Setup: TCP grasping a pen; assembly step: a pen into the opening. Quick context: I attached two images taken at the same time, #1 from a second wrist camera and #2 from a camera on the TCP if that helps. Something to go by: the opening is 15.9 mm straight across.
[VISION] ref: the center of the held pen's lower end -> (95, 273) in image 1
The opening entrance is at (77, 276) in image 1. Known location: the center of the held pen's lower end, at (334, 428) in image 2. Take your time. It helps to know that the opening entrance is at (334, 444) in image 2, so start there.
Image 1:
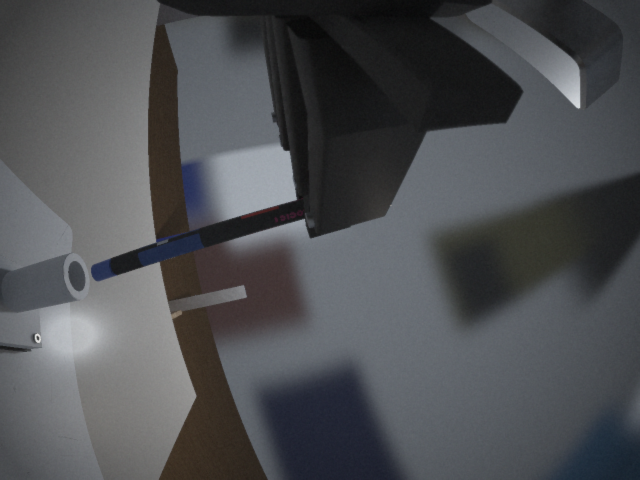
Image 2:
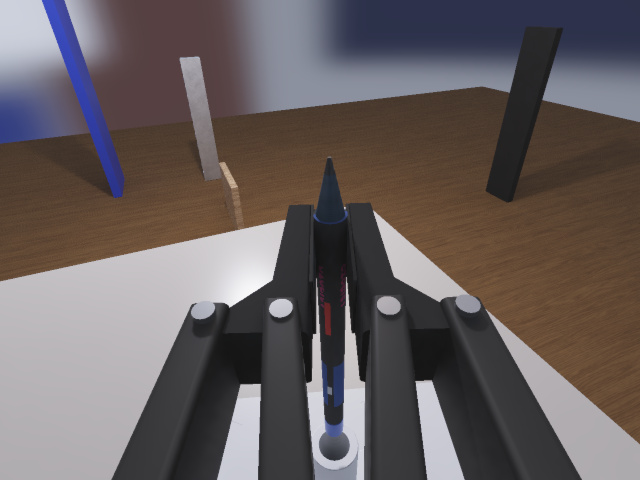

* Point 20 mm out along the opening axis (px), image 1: (105, 269)
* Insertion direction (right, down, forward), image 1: [-0.95, 0.21, -0.24]
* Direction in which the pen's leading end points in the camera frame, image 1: [-0.95, 0.28, -0.13]
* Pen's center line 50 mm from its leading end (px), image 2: (333, 375)
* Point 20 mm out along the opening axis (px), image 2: (334, 422)
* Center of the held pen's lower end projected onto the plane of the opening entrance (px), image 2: (334, 441)
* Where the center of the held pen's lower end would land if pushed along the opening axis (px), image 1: (78, 277)
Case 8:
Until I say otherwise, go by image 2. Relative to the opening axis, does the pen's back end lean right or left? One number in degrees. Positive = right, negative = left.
0
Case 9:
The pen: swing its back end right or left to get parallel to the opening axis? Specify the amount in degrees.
0 degrees
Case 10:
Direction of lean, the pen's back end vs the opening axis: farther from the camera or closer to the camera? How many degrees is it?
Closer, 7 degrees
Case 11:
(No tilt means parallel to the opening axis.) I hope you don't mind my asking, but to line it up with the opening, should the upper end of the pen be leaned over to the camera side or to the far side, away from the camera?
Far side
